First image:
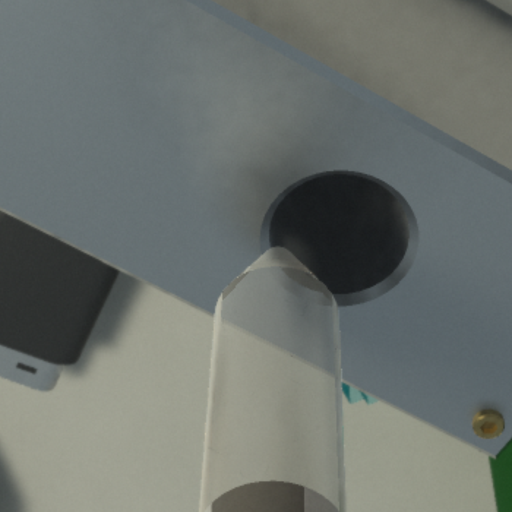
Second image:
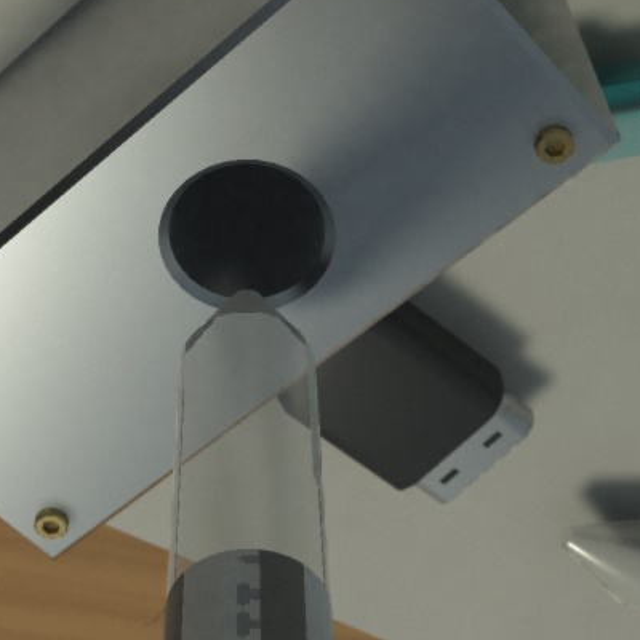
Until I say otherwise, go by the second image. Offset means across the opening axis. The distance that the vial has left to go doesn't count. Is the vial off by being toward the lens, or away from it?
Away from the lens, 8.1 mm.
